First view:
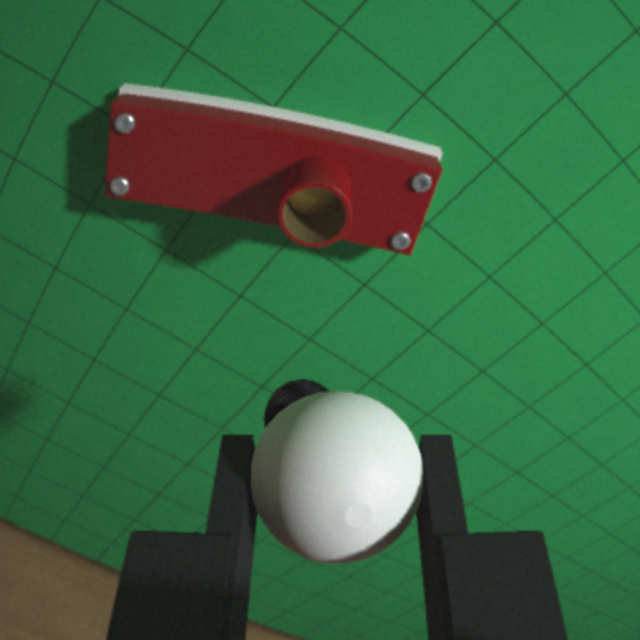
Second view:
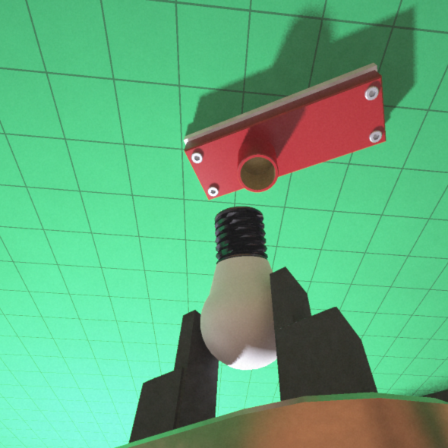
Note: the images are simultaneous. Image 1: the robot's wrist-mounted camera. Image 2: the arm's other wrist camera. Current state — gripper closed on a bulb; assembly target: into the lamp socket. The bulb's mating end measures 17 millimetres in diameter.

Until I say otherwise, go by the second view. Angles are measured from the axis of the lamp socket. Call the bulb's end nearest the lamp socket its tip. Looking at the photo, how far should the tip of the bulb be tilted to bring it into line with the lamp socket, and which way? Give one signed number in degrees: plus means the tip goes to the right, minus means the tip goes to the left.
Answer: 3°
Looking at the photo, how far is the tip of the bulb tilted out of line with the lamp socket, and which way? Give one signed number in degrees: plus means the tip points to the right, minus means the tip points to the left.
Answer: -3°
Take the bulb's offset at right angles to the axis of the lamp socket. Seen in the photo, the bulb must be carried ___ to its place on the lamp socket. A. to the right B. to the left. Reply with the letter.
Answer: A
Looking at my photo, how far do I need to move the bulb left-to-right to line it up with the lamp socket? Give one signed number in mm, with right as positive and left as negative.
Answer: +8.0 mm
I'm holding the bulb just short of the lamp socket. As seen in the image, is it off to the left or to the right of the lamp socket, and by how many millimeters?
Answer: To the left, 8.0 mm
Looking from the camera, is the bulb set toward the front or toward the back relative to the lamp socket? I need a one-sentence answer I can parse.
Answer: It is set toward the front.
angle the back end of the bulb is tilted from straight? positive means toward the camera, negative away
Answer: -30°
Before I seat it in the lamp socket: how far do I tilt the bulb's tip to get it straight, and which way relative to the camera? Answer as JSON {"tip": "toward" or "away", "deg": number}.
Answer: {"tip": "away", "deg": 30}
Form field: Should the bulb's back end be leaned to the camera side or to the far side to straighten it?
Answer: The back end should be leaned 30° to the camera side.
